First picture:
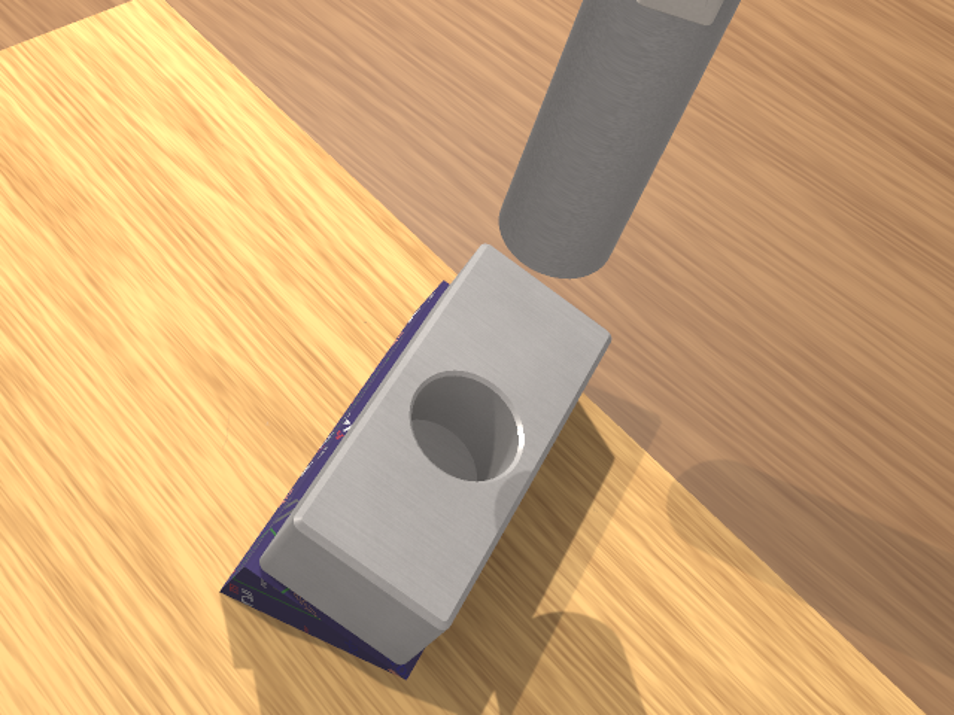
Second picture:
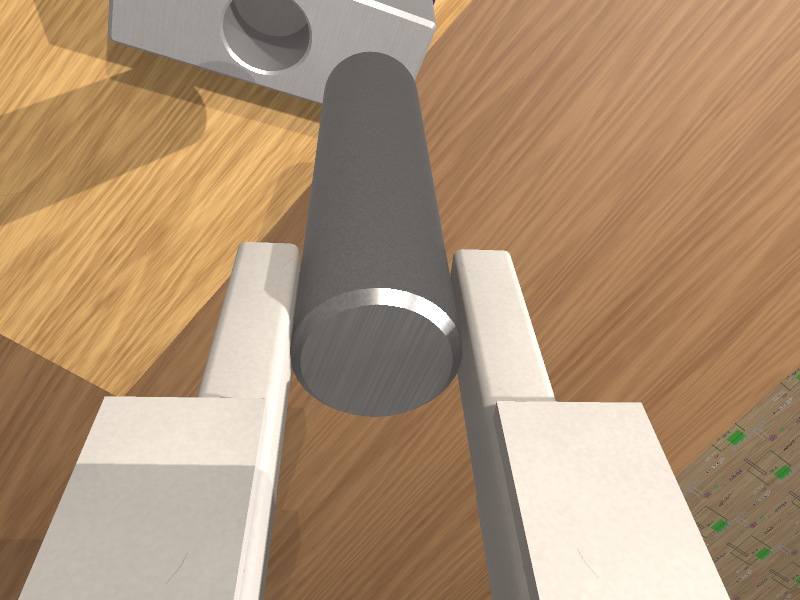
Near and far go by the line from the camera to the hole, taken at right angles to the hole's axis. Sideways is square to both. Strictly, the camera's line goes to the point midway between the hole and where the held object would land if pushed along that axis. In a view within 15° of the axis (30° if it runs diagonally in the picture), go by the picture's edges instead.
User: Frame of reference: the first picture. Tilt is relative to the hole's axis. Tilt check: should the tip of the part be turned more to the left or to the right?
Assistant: left

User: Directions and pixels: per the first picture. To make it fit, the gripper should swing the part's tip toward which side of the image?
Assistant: Left

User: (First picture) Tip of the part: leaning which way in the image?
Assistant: Right

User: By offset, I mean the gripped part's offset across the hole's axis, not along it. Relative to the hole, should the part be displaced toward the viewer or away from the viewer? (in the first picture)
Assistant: Toward the viewer

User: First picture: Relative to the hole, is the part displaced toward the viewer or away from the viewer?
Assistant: Away from the viewer

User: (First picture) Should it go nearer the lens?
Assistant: Yes
